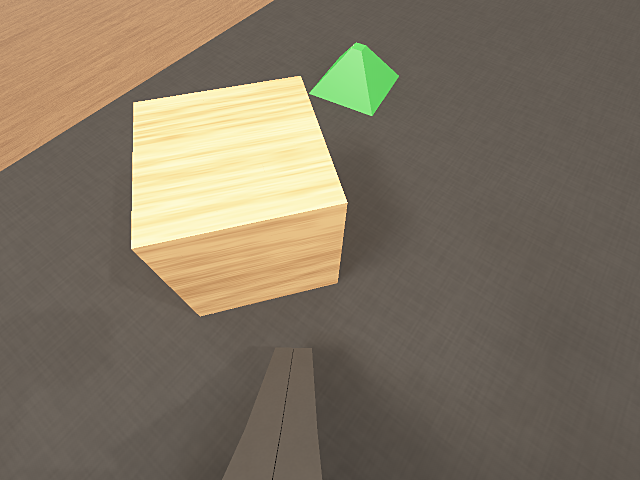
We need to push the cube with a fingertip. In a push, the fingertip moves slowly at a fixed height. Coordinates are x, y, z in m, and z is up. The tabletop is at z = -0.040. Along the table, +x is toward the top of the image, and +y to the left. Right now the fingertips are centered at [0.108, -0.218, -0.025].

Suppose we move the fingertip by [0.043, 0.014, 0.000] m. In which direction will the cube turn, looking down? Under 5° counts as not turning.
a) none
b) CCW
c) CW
a

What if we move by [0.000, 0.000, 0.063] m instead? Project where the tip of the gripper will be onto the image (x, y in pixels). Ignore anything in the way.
[276, 303]

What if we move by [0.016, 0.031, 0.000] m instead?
[219, 317]

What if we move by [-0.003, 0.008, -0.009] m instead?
[274, 369]

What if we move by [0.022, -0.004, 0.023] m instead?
[305, 280]
